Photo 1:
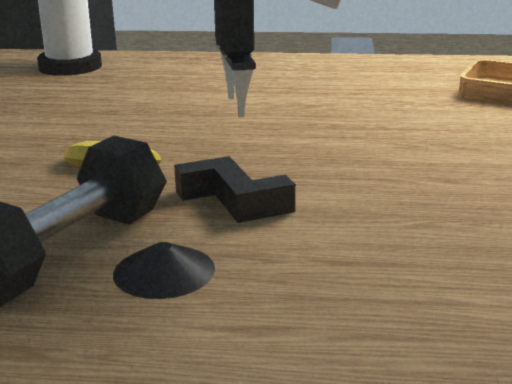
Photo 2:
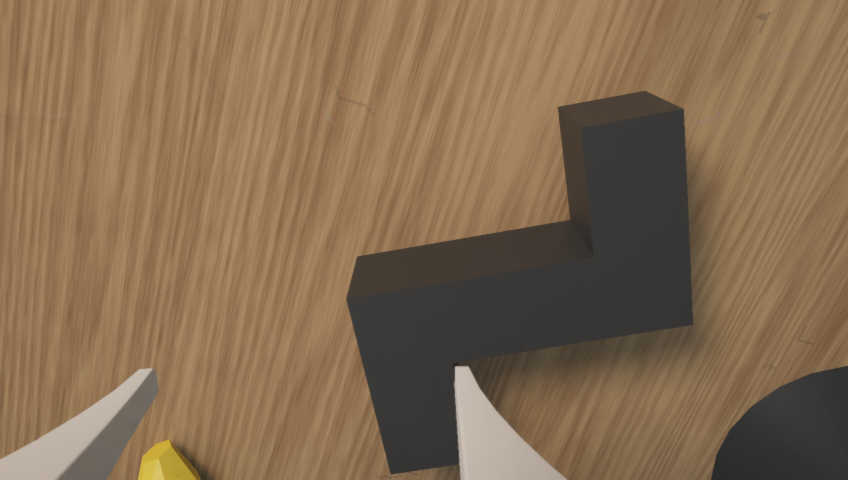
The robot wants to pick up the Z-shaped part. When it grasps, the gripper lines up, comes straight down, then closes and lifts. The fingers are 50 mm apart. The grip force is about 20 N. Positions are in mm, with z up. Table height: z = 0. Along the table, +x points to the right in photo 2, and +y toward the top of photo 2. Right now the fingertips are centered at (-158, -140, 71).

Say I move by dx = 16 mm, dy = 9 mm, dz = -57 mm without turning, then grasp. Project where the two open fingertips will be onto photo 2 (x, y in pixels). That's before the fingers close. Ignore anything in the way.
(305, 220) and (510, 218)

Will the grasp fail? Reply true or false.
true

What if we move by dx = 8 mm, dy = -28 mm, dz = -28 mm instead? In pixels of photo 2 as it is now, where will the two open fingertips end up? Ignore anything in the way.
(257, 414) and (481, 412)
